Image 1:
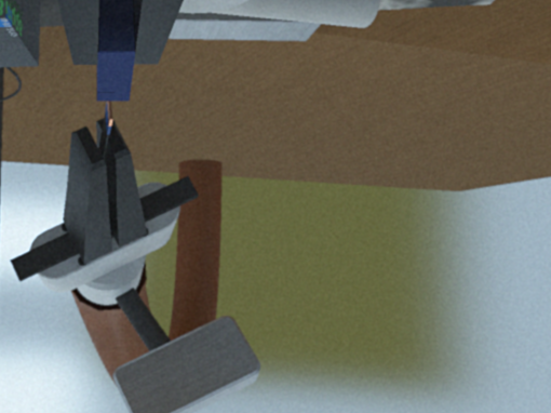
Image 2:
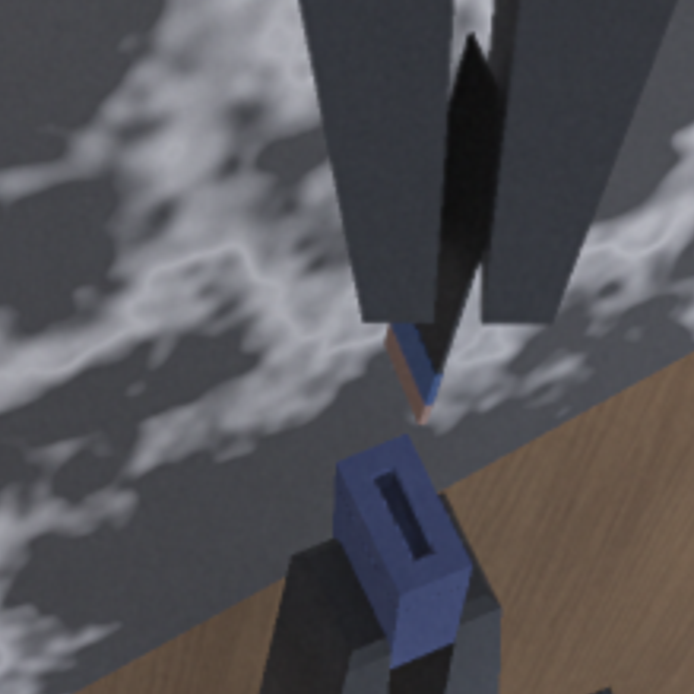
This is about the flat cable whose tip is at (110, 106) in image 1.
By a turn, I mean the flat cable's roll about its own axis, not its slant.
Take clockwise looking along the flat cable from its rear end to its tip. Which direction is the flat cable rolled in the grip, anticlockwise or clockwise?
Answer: anticlockwise
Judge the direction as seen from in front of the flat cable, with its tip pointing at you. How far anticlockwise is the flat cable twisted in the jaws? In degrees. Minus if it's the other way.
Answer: -22
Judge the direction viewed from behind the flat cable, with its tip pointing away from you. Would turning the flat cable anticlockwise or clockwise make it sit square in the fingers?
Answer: clockwise
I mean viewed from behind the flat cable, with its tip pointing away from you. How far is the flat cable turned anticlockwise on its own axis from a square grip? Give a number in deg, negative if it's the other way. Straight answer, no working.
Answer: 22
